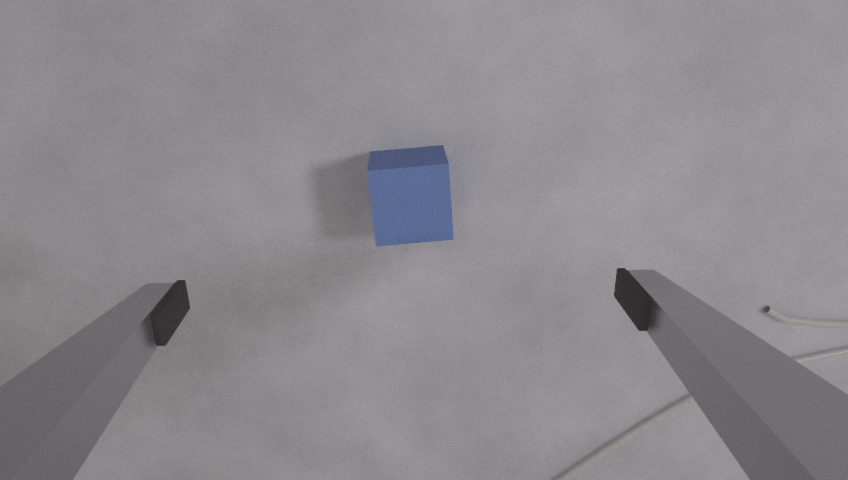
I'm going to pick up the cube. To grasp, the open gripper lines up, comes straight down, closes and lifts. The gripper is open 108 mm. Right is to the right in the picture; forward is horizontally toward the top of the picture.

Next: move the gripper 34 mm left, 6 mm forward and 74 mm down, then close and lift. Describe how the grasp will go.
It's held firmly, and lifts cleanly.

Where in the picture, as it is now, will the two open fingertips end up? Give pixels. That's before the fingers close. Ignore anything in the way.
(153, 186) and (455, 179)

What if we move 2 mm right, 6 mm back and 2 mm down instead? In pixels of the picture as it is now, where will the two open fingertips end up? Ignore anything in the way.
(202, 312) and (617, 300)

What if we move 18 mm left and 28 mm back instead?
(135, 389) and (538, 375)

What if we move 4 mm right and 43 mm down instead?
(243, 232) and (582, 223)
